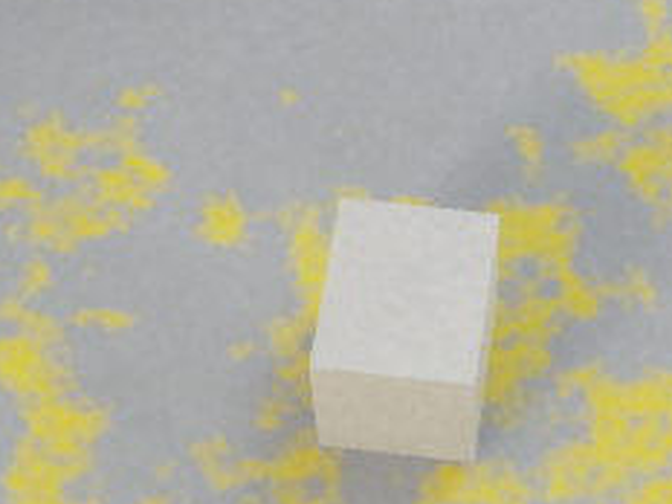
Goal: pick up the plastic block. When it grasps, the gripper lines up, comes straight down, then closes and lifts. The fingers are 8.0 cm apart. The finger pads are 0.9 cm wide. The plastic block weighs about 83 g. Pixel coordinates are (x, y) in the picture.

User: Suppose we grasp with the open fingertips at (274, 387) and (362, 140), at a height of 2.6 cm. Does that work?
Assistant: No.
